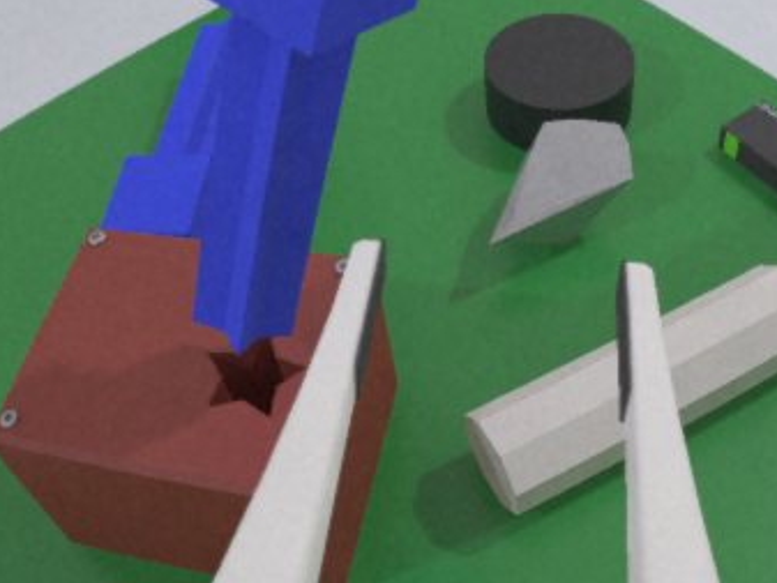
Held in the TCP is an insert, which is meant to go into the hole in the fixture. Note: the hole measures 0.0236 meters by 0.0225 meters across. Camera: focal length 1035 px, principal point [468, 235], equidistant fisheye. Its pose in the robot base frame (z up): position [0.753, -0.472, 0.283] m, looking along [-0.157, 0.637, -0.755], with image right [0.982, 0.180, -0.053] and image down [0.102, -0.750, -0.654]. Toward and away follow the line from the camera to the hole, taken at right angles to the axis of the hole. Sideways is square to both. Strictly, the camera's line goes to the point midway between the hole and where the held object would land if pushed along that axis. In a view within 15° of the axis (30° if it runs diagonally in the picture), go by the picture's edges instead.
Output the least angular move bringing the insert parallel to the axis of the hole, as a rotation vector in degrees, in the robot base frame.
[13, -16, 0]

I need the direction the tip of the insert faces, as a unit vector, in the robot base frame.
[-0.27, -0.23, -0.94]

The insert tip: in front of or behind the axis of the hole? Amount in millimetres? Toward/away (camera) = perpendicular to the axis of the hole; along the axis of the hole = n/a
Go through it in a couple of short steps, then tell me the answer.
Tip at [243, 317], hole at [251, 372]
Gap along the axis ≈ 13.4 mm
Pushed straight in, it lands at [256, 353]
Its miss has a component of 16.6 px away from the viewer
Scale that way ≈ 3.59 px/mm
Offset = 16.6 / 3.59 = 4.6 mm
Answer: behind, 4.6 mm

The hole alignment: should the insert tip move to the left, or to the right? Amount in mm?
left, 2.7 mm

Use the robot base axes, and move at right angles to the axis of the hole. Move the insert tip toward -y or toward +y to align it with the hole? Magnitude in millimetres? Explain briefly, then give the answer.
Move to the right ≈ -2.7 mm, along [0.82, 0.57, 0.00]
Move away from the viewer ≈ -4.6 mm, along [-0.57, 0.82, 0.00]
y: -2.7 × 0.57 + -4.6 × 0.82 = -5.3 mm
Answer: -y, 5.3 mm

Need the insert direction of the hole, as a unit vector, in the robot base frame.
[0.00, 0.00, -1.00]

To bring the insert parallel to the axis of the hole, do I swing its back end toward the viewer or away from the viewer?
toward

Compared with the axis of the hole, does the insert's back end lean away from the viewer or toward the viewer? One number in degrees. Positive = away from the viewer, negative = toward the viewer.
+2

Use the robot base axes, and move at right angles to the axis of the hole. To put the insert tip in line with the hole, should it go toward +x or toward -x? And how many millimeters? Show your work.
Move to the right ≈ -2.7 mm, along [0.82, 0.57, 0.00]
Move away from the viewer ≈ -4.6 mm, along [-0.57, 0.82, 0.00]
x: -2.7 × 0.82 + -4.6 × -0.57 = 0.4 mm
Answer: +x, 0.4 mm

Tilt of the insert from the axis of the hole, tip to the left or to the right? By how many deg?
left, 21°

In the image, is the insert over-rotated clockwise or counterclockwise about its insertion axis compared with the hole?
clockwise

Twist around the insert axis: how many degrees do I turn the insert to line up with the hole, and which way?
23°, counterclockwise

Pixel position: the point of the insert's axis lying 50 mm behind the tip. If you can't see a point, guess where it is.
[275, 126]

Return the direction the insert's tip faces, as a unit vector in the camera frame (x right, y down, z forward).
[-0.26, 0.76, 0.60]
